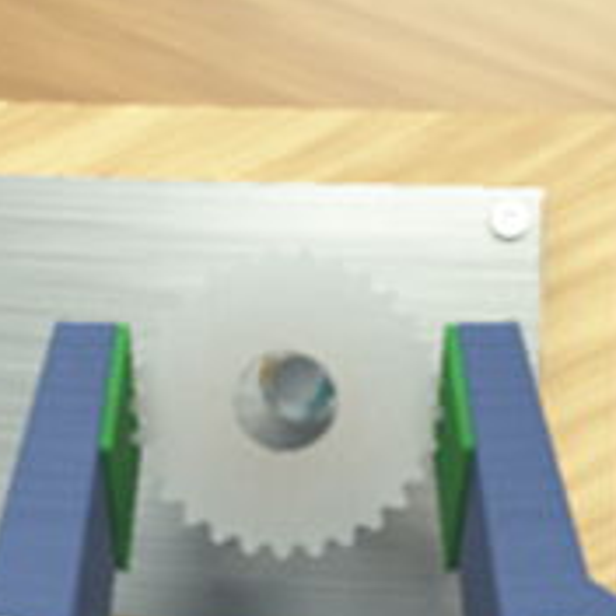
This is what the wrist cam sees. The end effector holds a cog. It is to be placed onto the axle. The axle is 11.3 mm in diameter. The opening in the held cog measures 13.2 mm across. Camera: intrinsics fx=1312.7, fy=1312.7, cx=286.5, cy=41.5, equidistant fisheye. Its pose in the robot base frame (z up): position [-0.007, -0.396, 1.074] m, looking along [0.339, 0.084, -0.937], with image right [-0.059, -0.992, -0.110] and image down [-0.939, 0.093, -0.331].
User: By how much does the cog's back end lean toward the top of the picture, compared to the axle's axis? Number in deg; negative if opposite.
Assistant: -4
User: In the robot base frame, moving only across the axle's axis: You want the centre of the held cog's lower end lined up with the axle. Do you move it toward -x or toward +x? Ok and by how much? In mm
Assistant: 4.3 mm +x
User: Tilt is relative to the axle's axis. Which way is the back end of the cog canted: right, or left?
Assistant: It's canted right.
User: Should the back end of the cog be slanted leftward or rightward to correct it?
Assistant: It should be slanted leftward.
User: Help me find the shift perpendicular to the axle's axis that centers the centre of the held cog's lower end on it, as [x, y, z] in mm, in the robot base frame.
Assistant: [4.3, -0.1, 0.0]
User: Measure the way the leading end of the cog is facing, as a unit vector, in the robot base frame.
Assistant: [0.07, 0.11, -0.99]
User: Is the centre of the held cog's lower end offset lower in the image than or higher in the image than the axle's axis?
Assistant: Lower
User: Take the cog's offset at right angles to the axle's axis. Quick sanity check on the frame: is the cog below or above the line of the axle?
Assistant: Below
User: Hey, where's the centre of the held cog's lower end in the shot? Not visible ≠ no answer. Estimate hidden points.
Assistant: (285, 402)
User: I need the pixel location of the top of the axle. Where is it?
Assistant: (296, 379)
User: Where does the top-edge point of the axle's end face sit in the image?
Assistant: (296, 354)
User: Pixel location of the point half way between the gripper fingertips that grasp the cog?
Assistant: (286, 391)
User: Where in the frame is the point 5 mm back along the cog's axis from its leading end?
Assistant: (285, 402)
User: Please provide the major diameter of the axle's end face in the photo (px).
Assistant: 50
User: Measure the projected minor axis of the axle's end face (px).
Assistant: 49
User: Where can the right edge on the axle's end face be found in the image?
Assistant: (321, 379)
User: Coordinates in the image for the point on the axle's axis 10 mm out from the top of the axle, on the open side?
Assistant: (288, 373)
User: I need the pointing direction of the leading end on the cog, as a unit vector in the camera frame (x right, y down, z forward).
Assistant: [0.00, 0.27, 0.96]
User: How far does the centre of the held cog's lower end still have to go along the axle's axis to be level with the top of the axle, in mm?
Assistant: Can't tell exactly when looking along the axis: probably 3 to 23 mm. A look from the side would settle it.
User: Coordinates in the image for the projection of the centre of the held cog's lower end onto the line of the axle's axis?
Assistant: (284, 370)
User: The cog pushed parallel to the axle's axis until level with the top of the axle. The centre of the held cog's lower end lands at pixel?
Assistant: (297, 409)
